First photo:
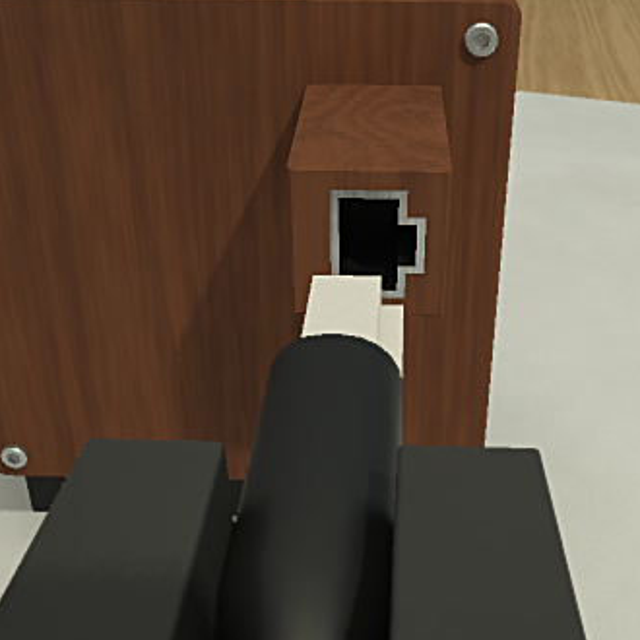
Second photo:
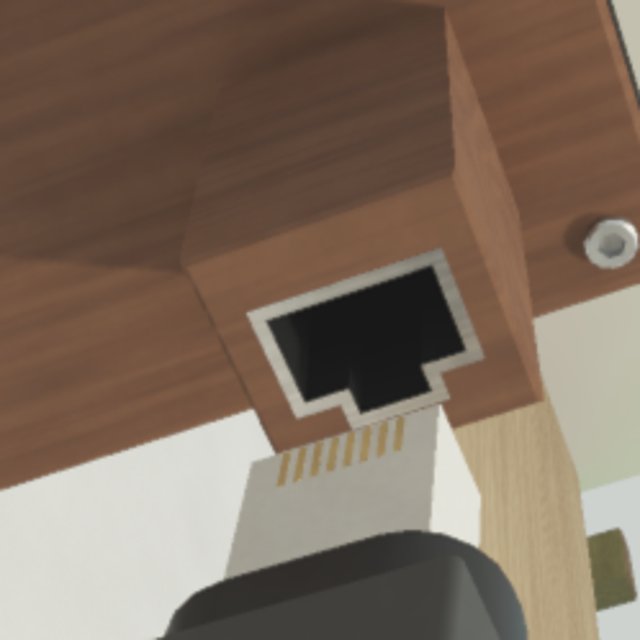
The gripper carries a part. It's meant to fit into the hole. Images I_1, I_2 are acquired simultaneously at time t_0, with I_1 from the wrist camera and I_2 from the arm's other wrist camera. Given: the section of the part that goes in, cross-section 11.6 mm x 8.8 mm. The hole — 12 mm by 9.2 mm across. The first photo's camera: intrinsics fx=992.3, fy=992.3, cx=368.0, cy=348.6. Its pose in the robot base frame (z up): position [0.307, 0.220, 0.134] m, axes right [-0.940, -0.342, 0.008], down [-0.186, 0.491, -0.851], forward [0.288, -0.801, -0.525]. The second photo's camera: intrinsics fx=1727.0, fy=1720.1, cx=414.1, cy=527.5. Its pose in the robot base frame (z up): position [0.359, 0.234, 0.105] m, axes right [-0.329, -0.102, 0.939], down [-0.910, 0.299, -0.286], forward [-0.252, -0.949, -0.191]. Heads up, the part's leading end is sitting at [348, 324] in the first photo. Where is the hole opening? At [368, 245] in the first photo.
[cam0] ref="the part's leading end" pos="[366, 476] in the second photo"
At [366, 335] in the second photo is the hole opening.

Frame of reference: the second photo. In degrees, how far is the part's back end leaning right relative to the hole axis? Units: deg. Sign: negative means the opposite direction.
-3
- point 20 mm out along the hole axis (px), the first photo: [364, 331]
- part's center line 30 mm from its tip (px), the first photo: [322, 540]
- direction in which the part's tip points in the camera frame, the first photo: [0.05, -0.57, 0.82]
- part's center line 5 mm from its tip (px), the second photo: [359, 525]
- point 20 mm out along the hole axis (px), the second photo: [362, 501]
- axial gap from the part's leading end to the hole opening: 20 mm
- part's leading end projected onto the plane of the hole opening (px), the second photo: [370, 312]
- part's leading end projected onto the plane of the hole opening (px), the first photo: [355, 238]

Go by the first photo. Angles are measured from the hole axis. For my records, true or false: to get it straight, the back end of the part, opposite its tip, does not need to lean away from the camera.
True
